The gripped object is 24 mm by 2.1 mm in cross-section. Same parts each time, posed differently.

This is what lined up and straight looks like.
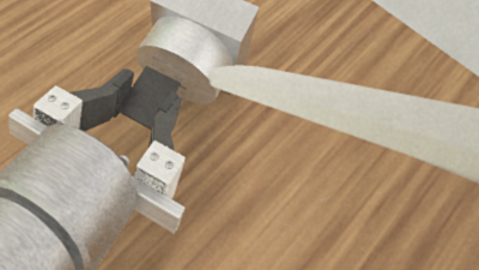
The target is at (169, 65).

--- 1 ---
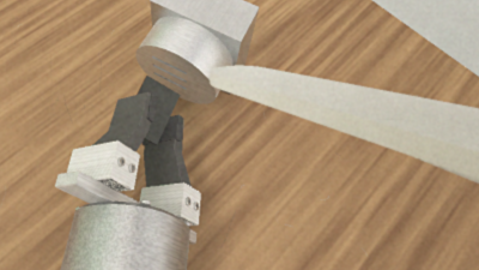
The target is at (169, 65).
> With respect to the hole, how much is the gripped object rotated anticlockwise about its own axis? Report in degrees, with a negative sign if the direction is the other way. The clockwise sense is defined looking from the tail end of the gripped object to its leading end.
-29
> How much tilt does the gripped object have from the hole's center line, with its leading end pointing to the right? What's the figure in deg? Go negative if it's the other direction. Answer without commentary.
-6
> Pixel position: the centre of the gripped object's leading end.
(163, 85)

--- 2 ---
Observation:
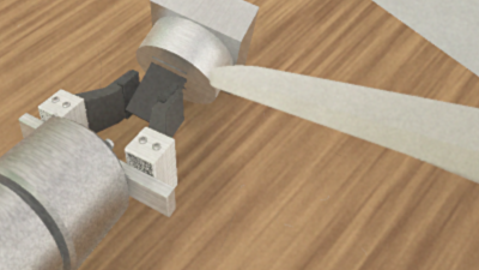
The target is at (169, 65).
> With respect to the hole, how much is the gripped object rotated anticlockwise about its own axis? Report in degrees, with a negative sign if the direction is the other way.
-4
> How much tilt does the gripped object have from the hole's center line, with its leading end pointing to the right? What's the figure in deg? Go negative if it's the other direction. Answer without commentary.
-4
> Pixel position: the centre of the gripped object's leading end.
(169, 70)

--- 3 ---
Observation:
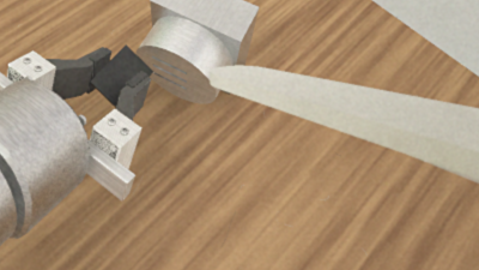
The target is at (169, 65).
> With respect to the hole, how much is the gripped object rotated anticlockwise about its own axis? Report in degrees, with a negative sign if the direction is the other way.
-26
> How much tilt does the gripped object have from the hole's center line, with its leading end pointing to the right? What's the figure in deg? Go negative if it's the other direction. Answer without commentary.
7
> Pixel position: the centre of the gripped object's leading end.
(139, 58)

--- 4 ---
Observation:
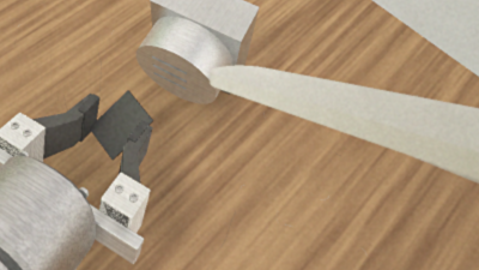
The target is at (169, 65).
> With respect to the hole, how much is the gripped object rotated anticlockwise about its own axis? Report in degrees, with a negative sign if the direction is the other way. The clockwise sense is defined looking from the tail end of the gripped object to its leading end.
0
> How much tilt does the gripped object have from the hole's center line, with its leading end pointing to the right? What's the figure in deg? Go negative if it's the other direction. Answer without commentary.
14
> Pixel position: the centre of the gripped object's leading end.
(140, 105)

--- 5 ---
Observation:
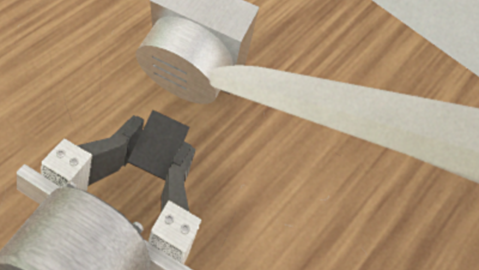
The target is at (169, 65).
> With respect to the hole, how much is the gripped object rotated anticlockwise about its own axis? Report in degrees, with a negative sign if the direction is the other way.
-8
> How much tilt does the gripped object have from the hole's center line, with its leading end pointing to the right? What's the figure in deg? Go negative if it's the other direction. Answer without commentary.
-6
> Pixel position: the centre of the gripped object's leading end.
(171, 118)

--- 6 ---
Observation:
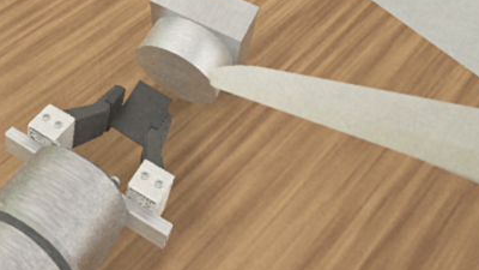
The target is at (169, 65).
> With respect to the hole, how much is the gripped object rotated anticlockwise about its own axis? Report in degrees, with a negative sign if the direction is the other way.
-1
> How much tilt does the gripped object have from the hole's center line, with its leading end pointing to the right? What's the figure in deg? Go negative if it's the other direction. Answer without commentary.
1
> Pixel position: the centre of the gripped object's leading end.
(155, 89)

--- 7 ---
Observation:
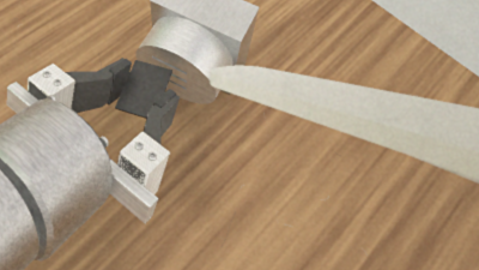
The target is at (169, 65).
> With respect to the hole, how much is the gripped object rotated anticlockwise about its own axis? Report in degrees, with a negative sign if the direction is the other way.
2
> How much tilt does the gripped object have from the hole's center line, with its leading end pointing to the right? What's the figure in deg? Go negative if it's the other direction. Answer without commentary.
-10
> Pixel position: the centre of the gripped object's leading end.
(154, 65)
